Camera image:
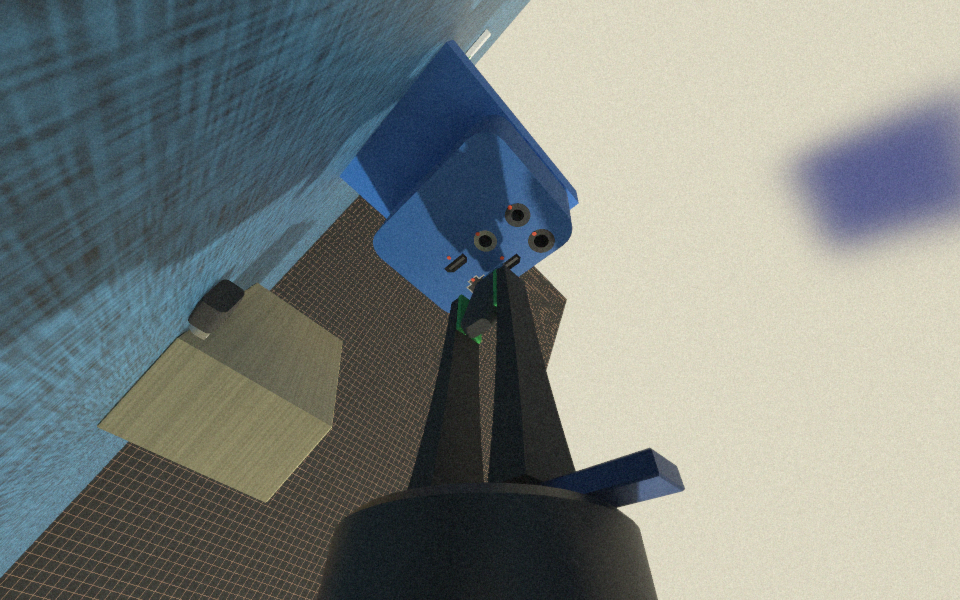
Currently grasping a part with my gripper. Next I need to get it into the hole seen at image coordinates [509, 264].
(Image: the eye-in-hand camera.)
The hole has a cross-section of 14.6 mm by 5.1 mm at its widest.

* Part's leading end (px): (495, 272)
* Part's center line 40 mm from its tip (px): (480, 318)
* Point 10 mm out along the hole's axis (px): (507, 275)
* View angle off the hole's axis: 32°
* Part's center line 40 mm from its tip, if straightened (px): (487, 323)
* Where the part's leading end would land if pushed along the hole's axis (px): (496, 269)
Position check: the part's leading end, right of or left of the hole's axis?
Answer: Left
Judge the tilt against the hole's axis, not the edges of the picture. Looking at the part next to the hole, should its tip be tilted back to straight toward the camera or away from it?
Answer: Its tip should be tilted back toward the camera.
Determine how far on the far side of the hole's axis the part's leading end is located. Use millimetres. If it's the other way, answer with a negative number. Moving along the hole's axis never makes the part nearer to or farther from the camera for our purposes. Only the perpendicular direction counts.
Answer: 4.0
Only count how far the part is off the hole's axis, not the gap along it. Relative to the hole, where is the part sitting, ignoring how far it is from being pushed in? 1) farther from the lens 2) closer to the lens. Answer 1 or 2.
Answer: 1
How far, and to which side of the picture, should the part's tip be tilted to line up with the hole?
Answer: 4° to the left
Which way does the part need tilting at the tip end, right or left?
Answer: Left
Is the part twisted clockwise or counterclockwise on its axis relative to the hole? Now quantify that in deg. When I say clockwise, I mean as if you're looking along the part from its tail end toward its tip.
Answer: Clockwise, 1°
